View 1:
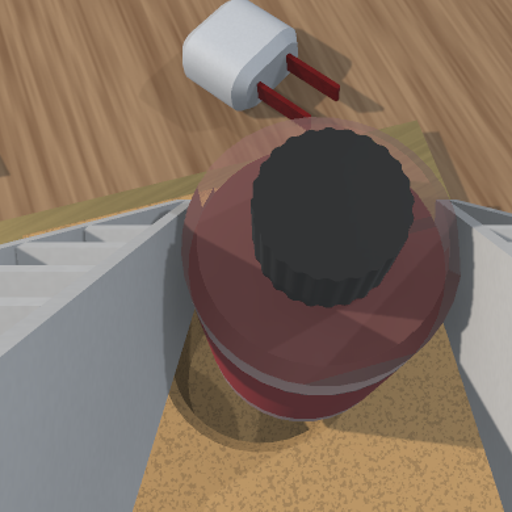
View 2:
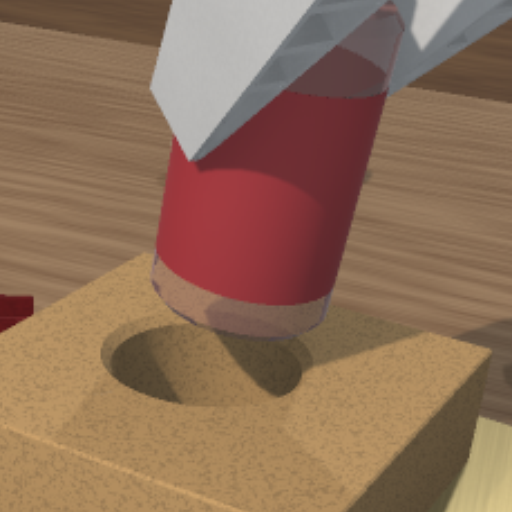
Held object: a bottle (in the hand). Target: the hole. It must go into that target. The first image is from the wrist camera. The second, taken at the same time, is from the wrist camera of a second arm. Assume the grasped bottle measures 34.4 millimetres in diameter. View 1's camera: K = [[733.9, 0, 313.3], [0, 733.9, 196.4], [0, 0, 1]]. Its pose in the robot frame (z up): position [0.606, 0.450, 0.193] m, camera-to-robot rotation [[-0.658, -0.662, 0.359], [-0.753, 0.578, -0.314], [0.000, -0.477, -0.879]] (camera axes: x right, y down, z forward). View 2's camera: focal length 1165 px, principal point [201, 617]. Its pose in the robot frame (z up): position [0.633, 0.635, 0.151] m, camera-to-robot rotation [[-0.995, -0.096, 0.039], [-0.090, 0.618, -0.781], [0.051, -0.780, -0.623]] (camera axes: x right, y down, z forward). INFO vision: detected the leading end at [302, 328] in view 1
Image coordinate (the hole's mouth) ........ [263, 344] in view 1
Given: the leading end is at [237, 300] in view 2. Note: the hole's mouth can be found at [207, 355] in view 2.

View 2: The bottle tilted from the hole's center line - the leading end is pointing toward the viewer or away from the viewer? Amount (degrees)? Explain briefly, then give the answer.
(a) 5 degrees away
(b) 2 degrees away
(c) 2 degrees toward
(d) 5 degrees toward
If it were straight, the bottle would be seen about 67° from end-on
It's seen about 65° from end-on
Its rear end leans 67 - 65 = 2° toward the viewer, so its leading end points away from the viewer
So: b

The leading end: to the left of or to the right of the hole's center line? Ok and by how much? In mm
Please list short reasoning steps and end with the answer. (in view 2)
Leading end at [237, 300], hole at [207, 355]
Gap along the axis ≈ 8.8 mm
Pushed straight in, it lands at [234, 343]
Its miss has a component of 26.2 px to the right
Scale that way ≈ 5.13 px/mm
Offset = 26.2 / 5.13 = 5.1 mm
So: Right, 5.1 mm

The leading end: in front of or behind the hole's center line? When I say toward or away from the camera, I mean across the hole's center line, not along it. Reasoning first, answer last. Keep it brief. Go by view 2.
View 2: leading end at [237, 300], hole at [207, 355]
View 1: leading end at [302, 328], hole at [263, 344]
Let g be the gap along the axis, d the offset away from view 2's camera, and s the offset to the right in view 2
s ≈ 5.1 mm
In view 2 it looks 10.5 mm out along the axis: 0.9 g + 0.44 d - 0.01 s = 10.5
In view 1 it looks 7.8 mm across the axis (right is positive): 0.86 d + 0.52 s = 7.8
Solving: g = 8.8 mm, d = 6.0 mm
So: Behind

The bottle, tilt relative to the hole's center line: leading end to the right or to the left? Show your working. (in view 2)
Leading end at [237, 300]
30 mm back along its center line: [271, 143]
If it were straight, that would be at [249, 138]
The difference has a component of 22.5 px to the right
At about 5.68 px/mm, that's 22.5 / 5.68 = 4.0 mm
Its rear end leans asin(4.0 / 30) = 8° that way, so its leading end points to the left
So: Left
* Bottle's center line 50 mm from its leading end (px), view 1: [321, 249]
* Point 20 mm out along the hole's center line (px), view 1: [256, 310]
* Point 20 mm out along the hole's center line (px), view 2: [213, 253]
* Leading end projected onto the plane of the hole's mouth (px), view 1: [303, 342]

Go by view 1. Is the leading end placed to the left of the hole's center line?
No

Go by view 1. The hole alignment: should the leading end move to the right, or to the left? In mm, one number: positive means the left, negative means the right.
+7.9

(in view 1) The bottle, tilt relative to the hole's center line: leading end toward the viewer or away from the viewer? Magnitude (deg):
Away, 8 degrees

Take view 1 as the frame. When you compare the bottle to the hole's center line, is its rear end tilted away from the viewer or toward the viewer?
Toward
